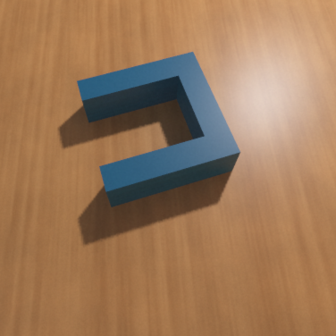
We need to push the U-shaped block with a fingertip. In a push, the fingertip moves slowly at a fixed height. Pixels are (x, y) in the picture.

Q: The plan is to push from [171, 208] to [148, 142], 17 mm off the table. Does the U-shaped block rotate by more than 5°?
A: Yes
